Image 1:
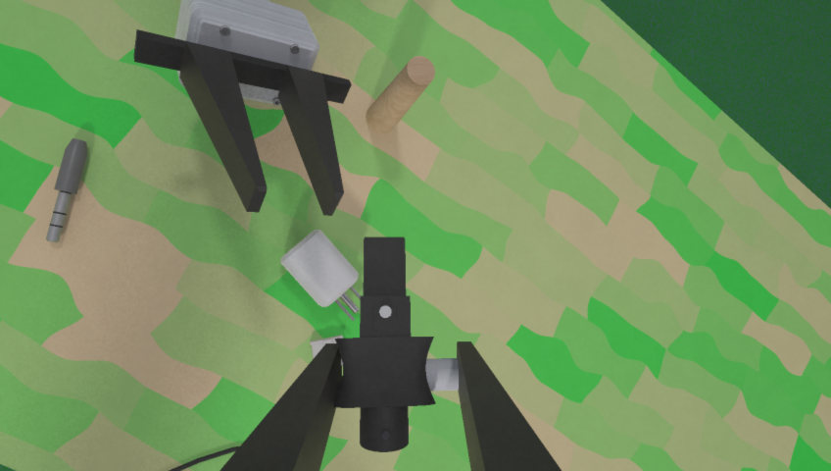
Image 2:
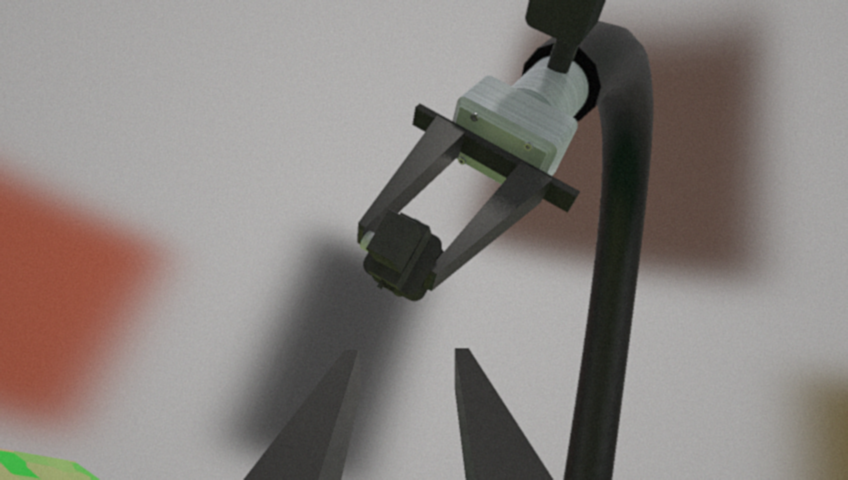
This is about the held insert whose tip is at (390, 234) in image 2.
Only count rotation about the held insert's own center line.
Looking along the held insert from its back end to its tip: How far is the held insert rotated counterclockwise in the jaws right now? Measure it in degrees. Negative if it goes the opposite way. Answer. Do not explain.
-6
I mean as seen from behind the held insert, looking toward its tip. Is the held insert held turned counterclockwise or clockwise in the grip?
clockwise
